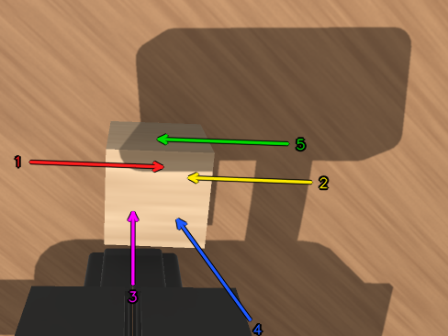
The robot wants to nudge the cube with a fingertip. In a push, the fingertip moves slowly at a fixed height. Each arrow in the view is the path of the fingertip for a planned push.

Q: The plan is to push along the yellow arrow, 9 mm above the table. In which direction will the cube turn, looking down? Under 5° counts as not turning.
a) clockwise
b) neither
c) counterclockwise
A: b
